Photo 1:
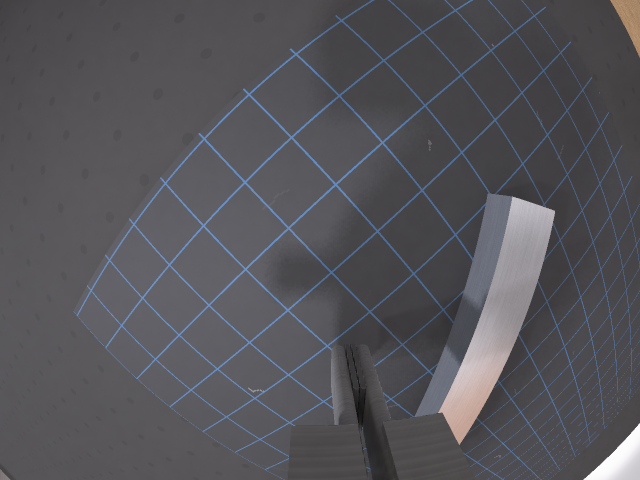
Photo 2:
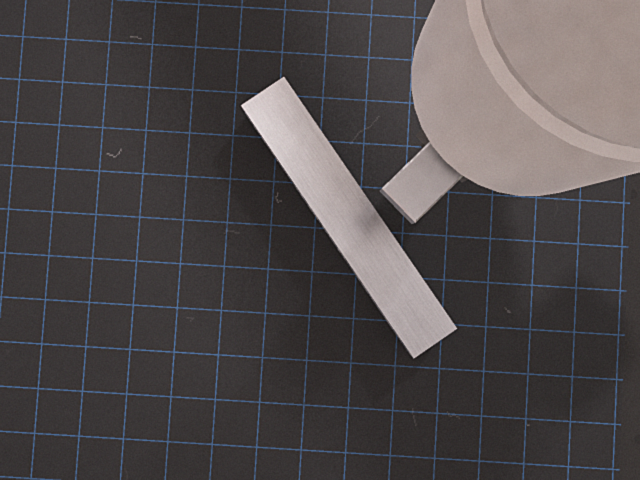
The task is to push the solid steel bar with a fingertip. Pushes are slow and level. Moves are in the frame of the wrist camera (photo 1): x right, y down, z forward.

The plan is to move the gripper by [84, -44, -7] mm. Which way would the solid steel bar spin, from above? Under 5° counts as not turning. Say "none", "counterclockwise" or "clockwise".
clockwise
